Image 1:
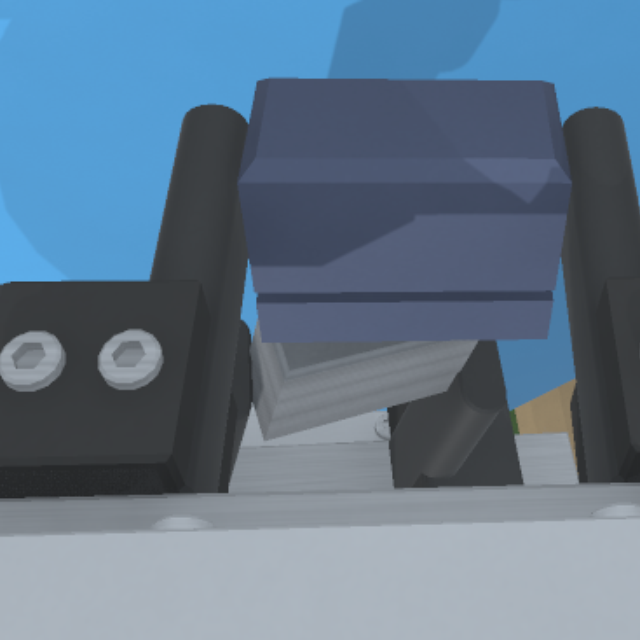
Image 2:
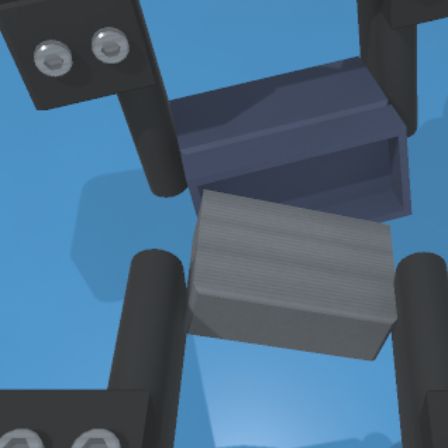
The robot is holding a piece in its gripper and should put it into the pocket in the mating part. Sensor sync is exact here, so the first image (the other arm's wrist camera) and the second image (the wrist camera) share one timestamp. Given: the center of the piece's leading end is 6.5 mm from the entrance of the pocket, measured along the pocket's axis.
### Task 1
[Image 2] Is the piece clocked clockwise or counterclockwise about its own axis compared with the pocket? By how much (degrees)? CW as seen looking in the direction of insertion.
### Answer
Clockwise, 22 degrees
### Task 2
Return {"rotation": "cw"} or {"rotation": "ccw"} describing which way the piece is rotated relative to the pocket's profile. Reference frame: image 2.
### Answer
{"rotation": "cw"}
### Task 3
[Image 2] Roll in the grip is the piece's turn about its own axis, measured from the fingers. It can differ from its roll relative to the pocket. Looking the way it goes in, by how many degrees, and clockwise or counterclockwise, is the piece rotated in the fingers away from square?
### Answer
It's rotated 14° clockwise away from square.
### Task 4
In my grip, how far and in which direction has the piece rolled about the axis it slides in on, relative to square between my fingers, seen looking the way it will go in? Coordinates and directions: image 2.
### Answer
14° clockwise
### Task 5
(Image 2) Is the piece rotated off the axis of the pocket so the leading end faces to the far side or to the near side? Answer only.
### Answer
Near side
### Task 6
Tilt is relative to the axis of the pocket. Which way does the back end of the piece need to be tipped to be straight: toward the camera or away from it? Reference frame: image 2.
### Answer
The back end needs to be tipped toward the camera.
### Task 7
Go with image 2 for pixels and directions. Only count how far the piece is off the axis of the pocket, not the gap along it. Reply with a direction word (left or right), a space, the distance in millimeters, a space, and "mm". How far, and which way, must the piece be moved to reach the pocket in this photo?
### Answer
right 4.0 mm
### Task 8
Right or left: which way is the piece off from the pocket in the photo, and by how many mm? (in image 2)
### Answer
Left, 4.0 mm
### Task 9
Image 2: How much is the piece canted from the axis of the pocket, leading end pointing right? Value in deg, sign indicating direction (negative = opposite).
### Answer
15
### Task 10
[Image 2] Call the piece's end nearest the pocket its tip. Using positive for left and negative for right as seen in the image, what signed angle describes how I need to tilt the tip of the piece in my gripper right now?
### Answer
15°
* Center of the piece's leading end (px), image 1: (377, 317)
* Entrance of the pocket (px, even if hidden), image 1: (406, 287)
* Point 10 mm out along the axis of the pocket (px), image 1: (406, 333)
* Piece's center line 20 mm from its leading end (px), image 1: (348, 384)
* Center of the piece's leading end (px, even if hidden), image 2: (290, 228)
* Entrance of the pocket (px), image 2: (306, 198)
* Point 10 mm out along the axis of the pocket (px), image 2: (320, 233)
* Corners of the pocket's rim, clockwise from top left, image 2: (197, 185), (398, 136), (403, 210), (217, 258)
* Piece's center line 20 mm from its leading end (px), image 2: (289, 328)
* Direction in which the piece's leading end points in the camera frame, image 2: [-0.03, -0.76, 0.65]
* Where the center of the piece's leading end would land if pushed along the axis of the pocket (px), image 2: (282, 205)
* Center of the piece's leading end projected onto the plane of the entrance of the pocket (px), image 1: (376, 286)
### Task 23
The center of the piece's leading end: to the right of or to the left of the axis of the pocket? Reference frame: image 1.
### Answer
Left
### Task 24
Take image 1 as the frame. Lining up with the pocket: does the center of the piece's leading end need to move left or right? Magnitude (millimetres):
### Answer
Right, 4.0 mm
